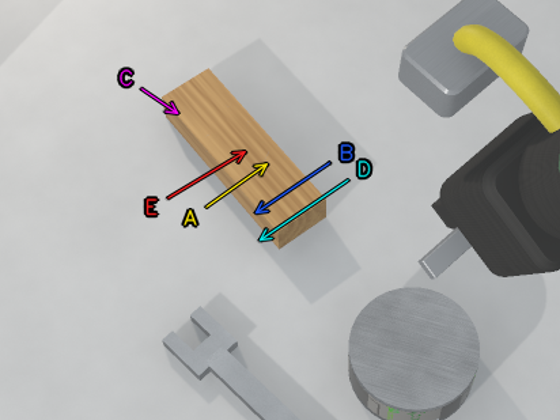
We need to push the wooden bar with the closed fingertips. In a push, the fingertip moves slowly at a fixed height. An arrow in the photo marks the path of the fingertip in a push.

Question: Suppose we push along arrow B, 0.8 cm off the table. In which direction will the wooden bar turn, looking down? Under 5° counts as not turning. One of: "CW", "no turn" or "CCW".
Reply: CW
